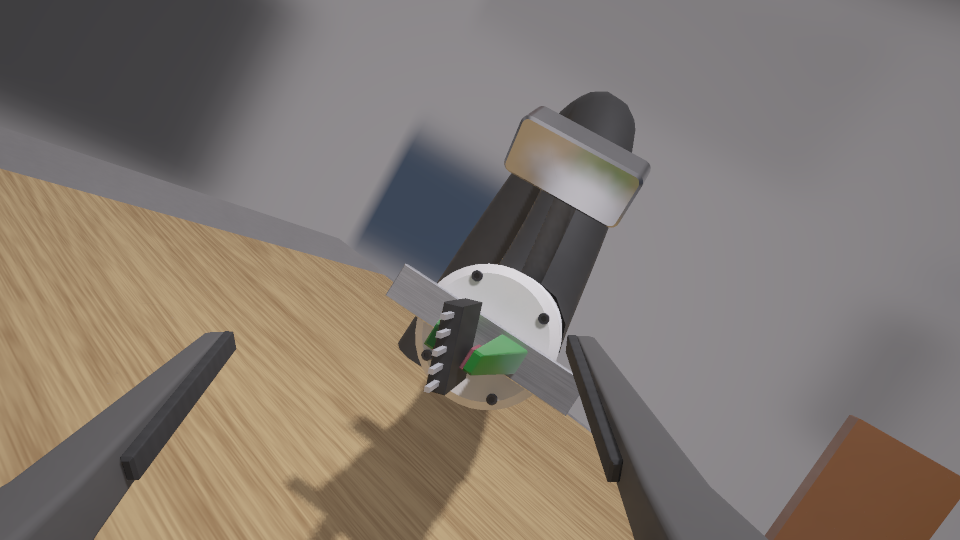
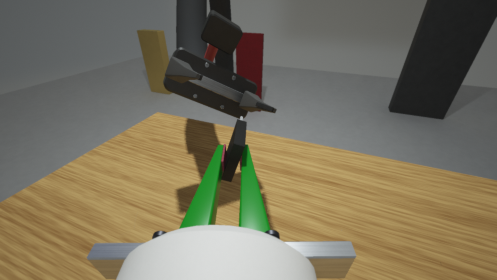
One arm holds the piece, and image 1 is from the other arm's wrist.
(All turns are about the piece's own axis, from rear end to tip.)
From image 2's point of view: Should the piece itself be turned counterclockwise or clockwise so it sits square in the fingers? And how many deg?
19° counterclockwise
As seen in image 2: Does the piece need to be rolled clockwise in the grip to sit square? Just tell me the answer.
no
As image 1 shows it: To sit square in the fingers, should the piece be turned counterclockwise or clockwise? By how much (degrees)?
19° clockwise
